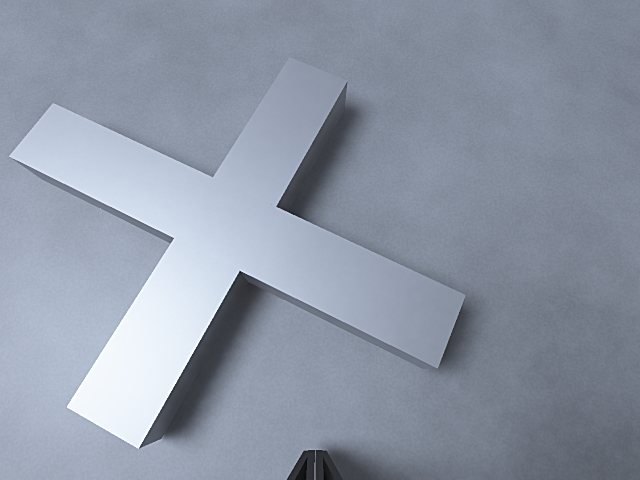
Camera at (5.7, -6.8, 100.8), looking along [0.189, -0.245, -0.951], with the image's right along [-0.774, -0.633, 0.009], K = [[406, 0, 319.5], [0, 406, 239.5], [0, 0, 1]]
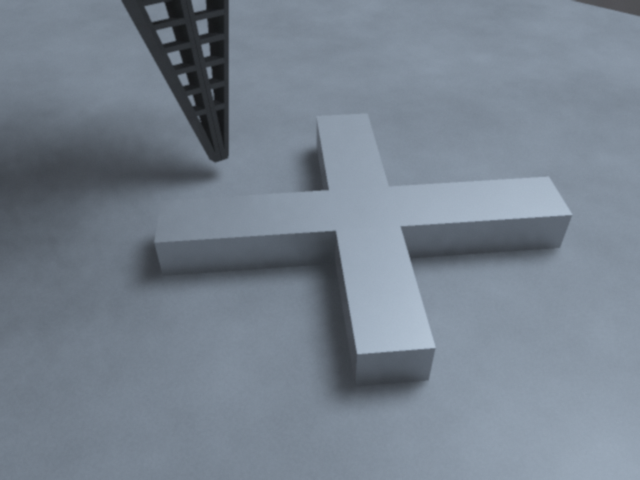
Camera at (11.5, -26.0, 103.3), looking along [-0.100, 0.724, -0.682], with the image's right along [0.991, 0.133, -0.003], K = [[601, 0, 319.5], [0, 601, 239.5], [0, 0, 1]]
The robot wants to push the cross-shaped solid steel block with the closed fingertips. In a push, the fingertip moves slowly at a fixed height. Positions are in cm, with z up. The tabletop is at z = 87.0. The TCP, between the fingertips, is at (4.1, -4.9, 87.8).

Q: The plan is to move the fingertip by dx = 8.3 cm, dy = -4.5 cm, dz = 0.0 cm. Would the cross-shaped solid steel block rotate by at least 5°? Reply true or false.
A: false
